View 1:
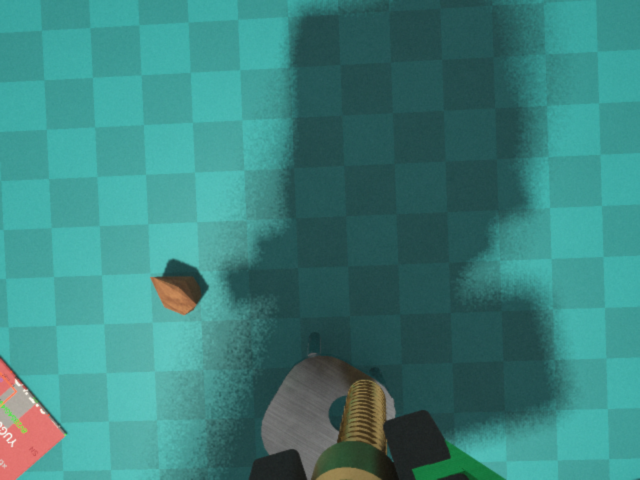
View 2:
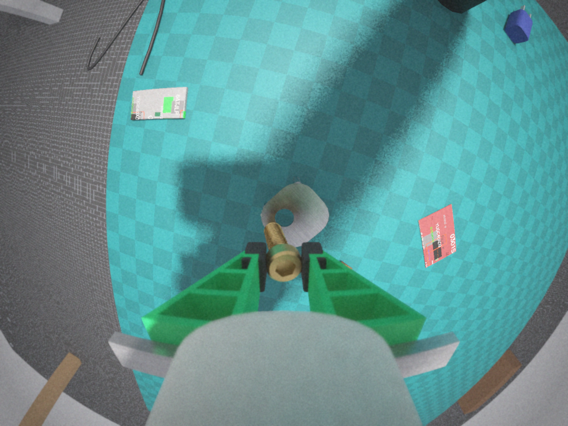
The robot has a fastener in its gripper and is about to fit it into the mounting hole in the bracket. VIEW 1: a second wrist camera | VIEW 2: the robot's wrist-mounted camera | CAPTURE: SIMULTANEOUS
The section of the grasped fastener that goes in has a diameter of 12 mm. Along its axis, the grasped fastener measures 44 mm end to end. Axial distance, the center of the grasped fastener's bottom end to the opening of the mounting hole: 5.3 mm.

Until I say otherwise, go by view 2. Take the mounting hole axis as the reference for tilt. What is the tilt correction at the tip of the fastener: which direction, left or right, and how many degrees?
Right, 11°
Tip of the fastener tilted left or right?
Left
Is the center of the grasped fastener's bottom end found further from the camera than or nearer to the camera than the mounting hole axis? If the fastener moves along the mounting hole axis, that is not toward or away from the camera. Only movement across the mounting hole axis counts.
further
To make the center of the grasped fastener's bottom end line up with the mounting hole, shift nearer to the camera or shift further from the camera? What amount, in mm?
nearer, 7.0 mm
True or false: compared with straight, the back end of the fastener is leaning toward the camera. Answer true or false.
false
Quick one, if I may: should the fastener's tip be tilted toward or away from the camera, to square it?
Away
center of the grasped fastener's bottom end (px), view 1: (366, 397)
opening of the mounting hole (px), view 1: (347, 414)
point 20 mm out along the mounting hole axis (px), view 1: (354, 457)
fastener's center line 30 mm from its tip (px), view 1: (359, 466)
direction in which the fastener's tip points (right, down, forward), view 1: [0.22, -0.02, 0.98]
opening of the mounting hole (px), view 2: (284, 218)
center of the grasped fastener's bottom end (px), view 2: (272, 230)
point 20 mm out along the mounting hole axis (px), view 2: (284, 229)
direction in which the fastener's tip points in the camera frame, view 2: [-0.19, -0.36, 0.91]
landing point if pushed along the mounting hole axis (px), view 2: (273, 227)
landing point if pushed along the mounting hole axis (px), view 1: (364, 388)
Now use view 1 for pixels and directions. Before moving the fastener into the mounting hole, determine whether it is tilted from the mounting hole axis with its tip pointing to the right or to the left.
right
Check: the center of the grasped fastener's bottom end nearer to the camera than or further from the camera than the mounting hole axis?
nearer
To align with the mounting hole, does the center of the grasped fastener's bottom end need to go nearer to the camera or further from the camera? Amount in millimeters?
further, 7.2 mm
